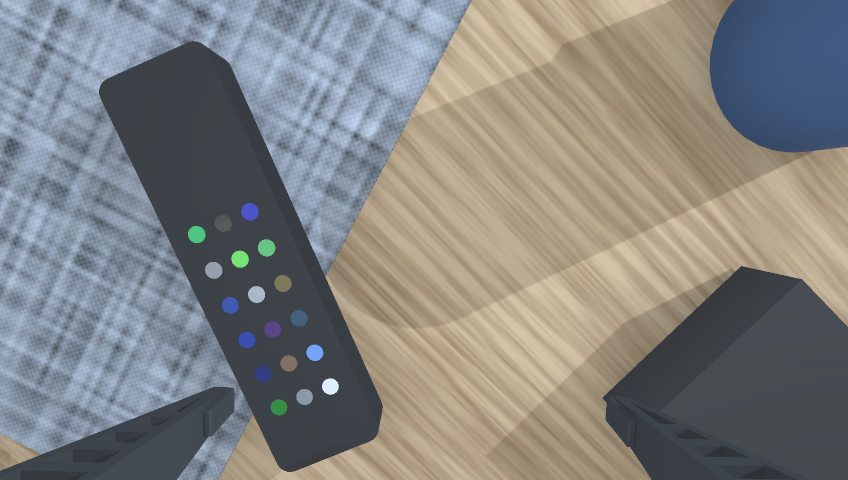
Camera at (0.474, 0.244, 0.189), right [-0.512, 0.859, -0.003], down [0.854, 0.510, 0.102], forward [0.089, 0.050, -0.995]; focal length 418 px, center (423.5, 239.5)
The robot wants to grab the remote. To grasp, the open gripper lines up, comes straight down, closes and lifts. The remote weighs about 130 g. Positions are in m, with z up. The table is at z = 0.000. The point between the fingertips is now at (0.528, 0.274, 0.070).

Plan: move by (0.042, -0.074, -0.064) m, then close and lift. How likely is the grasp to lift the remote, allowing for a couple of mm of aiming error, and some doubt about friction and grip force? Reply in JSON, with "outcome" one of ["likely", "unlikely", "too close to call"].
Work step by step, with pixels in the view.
Open fingertips: (111, 325) and (356, 331)
Their height above the table: 0.006 m
Way in: clear.
The fingers overlap it by 0.013 m from their tips.
Width at the pads: 0.049 m
Once gripped, the pads press on it about 15° from head-on.
Weight: about 130 g
Center of mass: (253, 264), 0.032 m horizontally from the middle of where it's gripped
The pads can hold that.
Answer: {"outcome": "likely"}

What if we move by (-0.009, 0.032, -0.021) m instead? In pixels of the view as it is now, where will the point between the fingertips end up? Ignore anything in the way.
(512, 398)

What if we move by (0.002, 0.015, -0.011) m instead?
(457, 415)
